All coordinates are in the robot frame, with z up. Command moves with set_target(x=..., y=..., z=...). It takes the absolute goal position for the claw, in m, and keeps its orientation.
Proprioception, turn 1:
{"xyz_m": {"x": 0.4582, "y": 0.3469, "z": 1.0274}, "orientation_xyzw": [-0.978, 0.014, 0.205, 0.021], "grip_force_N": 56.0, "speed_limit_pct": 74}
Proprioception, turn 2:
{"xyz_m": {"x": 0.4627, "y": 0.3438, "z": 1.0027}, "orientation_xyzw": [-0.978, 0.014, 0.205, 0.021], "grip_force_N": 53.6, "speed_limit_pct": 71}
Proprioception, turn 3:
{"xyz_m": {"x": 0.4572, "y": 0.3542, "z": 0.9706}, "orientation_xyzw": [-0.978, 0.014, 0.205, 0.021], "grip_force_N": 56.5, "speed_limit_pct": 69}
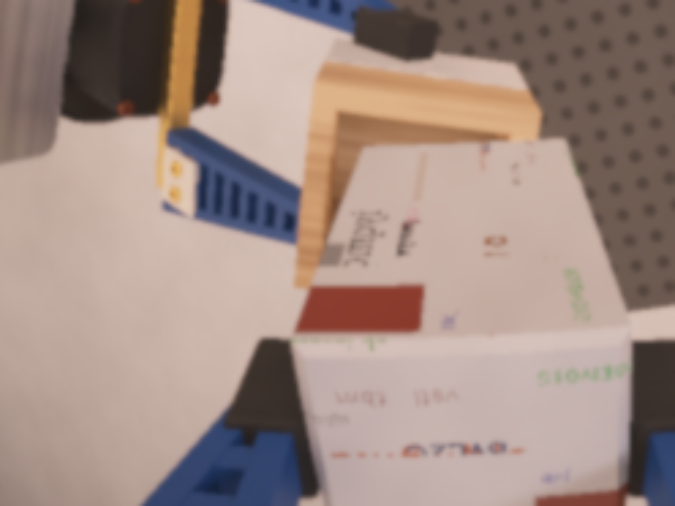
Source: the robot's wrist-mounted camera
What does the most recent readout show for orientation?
[-0.978, 0.014, 0.205, 0.021]
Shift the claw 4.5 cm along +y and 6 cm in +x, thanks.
set_target(x=0.5172, y=0.3992, z=0.9706)
